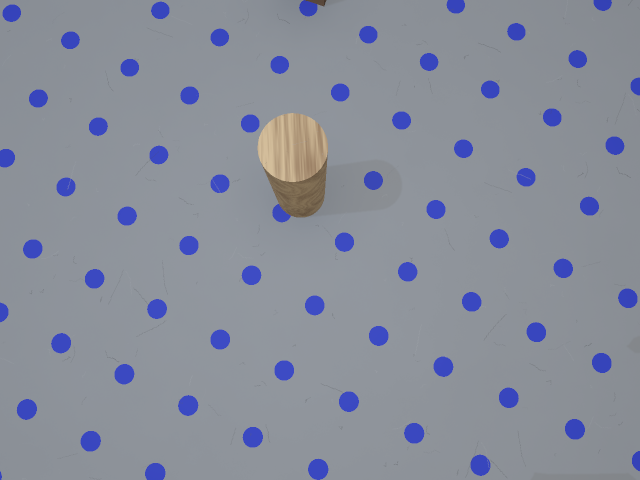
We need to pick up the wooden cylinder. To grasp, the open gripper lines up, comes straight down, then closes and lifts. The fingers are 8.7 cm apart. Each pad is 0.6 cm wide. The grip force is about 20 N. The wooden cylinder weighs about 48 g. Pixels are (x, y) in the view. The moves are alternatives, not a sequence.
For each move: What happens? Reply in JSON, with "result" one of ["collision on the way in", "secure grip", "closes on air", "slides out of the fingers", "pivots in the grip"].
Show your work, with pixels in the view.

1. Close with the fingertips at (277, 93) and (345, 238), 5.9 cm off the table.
Way in: clear.
The fingers overlap it by 4.7 cm from their tips.
Width at the pads: 2.8 cm
Once gripped, the pads press on it about 5° from head-on.
Weight: about 48 g
Center of mass: (297, 175), 0.9 cm horizontally from the middle of where it's gripped
The pads can hold that.
Answer: {"result": "secure grip"}

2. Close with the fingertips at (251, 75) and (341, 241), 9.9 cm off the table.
Way in: clear.
The fingers overlap it by 0.6 cm from their tips.
Width at the pads: 3.0 cm
Once gripped, the pads press on it head-on.
Weight: about 48 g
Center of mass: (297, 175), 0.1 cm horizontally from the middle of where it's gripped
The pads can hold that.
Answer: {"result": "secure grip"}

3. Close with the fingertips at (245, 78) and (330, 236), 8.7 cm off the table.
Way in: clear.
The fingers overlap it by 1.9 cm from their tips.
Width at the pads: 3.0 cm
Once gripped, the pads press on it head-on.
Weight: about 48 g
Center of mass: (297, 175), 0.3 cm horizontally from the middle of where it's gripped
The pads can hold that.
Answer: {"result": "secure grip"}

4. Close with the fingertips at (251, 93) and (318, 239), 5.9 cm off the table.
Way in: clear.
The fingers overlap it by 4.6 cm from their tips.
Width at the pads: 3.1 cm
Once gripped, the pads press on it about 10° from head-on.
Weight: about 48 g
Center of mass: (297, 175), 0.5 cm horizontally from the middle of where it's gripped
The pads can hold that.
Answer: {"result": "secure grip"}

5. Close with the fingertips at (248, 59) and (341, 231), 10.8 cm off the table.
Way in: clear.
Between the pads: nothing. They close 0.2 cm short of it.
Answer: {"result": "closes on air"}

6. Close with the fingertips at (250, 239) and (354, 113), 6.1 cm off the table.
Way in: clear.
The fingers overlap it by 4.5 cm from their tips.
Width at the pads: 3.0 cm
Once gripped, the pads press on it about 5° from head-on.
Weight: about 48 g
Center of mass: (297, 175), 0.4 cm horizontally from the middle of where it's gripped
The pads can hold that.
Answer: {"result": "secure grip"}
